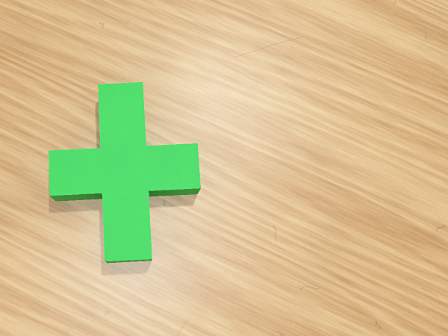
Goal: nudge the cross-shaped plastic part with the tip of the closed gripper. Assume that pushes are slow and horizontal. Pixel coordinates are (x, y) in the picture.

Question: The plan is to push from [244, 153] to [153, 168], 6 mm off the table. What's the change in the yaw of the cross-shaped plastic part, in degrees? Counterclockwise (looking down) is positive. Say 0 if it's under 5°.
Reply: 0
